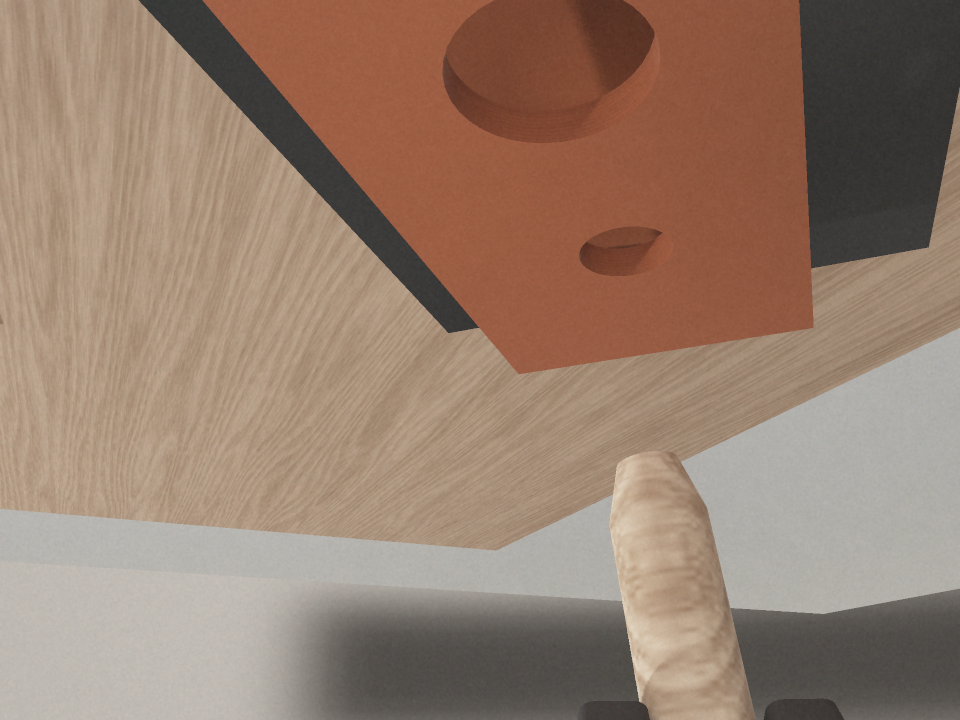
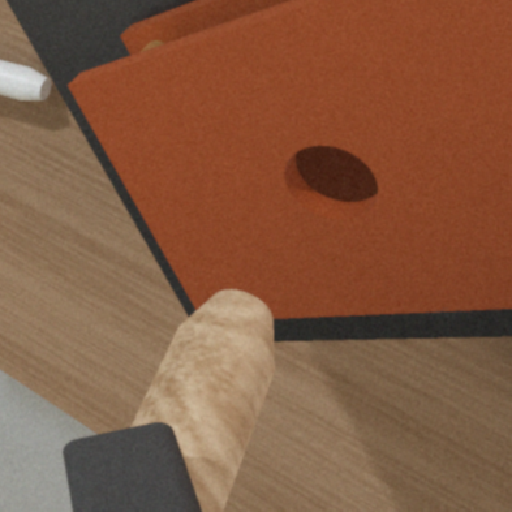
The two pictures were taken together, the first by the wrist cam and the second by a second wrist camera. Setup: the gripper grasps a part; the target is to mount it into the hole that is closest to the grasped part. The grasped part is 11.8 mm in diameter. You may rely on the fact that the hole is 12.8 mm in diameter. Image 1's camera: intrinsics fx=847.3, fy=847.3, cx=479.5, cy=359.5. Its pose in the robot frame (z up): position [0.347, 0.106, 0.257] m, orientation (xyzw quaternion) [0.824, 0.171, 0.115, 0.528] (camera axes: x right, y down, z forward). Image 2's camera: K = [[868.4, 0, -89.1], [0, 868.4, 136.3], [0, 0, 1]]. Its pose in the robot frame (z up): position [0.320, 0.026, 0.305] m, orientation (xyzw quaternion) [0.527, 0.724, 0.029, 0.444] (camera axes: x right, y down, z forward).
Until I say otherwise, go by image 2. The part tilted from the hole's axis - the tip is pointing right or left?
Left

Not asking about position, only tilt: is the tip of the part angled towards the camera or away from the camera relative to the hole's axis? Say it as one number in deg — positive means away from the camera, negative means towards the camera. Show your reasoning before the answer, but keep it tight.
If it were straight, the part would be seen about 48° from end-on
It's seen about 50° from end-on
Its tail end leans 50 - 48 = 2° away from the camera, so its tip points towards the camera
Final answer: -2

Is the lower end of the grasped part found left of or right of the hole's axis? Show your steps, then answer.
Tip at (241, 311), hole at (329, 183)
Gap along the axis ≈ 29.5 mm
Pushed straight in, it lands at (318, 184)
Its miss has a component of 9.2 px left
Scale that way ≈ 7.5 px/mm
Offset = 9.2 / 7.5 = 1.2 mm
Final answer: Left

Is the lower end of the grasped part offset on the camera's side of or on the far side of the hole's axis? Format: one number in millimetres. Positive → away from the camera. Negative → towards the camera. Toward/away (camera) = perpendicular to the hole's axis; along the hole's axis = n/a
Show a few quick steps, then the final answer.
Image 2: tip at (241, 311), hole at (329, 183)
Image 1: tip at (647, 462), hole at (625, 252)
Let g be the gap along the axis, d the offset away from image 2's camera, and s the offset to the right in image 2
s ≈ -1.2 mm
In image 2 it looks 19.2 mm out along the axis: 0.62 g + 0.78 d + 0.01 s = 19.2
In image 1 it looks 0.2 mm across the axis (right is positive): 0.79 d + 0.61 s = 0.2
Solving: g = 29.5 mm, d = 1.2 mm
Final answer: 1.2

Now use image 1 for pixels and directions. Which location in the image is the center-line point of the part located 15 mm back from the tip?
(671, 583)

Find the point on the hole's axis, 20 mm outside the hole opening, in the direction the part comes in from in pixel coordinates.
(638, 387)

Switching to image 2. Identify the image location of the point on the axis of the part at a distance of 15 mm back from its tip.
(202, 403)

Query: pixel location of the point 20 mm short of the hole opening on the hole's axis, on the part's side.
(281, 265)

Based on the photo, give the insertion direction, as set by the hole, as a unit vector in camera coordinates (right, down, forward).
[0.61, -0.51, 0.60]

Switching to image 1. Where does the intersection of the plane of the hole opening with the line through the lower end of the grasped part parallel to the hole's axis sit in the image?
(627, 258)

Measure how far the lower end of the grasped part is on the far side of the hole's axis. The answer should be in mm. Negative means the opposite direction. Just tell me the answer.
1.7

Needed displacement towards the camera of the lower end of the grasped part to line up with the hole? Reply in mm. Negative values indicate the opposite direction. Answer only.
1.7
